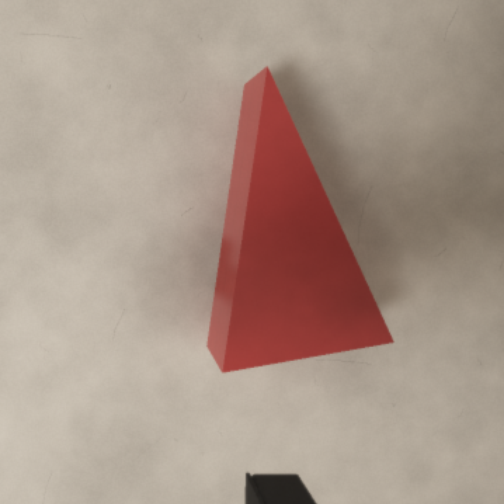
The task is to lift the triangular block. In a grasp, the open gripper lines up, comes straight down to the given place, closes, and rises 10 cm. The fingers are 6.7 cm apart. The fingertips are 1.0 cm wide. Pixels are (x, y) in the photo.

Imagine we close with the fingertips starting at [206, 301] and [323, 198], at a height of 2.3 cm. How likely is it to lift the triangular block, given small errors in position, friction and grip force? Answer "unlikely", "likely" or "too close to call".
too close to call
